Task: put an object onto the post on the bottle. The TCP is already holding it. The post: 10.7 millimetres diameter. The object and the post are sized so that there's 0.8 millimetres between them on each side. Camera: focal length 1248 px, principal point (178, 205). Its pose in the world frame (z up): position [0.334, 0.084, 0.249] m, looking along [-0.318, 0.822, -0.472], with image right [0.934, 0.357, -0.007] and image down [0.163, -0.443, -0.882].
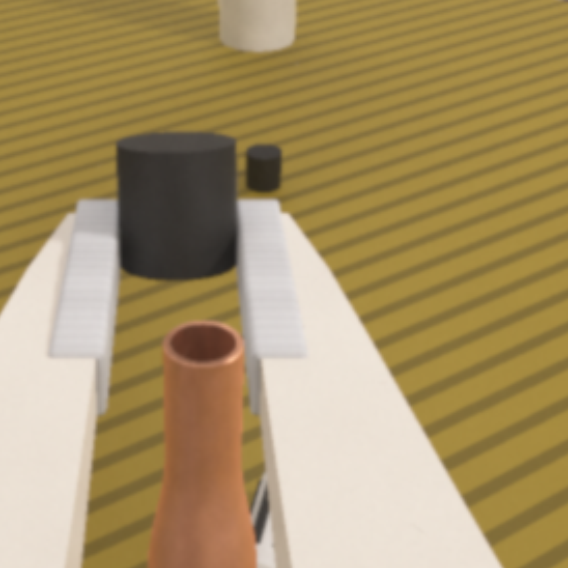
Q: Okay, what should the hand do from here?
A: Tilt the object's rear end 15 degrees to the near side, pivoting on its lower end. Shift the object 3.2 mm right and 3.4 mm to the near side. Then guide it straight on.
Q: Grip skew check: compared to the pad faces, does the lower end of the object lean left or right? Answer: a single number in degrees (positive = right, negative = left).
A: +1
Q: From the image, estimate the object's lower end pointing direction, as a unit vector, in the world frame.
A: [0.11, -0.24, -0.96]
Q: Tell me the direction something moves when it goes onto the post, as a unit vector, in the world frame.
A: [0.00, 0.00, -1.00]
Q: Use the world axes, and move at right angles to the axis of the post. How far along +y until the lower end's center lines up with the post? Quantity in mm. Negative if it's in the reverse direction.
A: -2.1
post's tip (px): (203, 342)
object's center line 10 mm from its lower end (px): (177, 190)
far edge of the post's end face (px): (203, 319)
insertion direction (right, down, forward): [0.01, 0.88, 0.47]
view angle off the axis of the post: 56 degrees
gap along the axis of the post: 9.8 mm
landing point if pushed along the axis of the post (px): (179, 327)
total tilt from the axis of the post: 15 degrees
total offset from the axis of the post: 4.7 mm
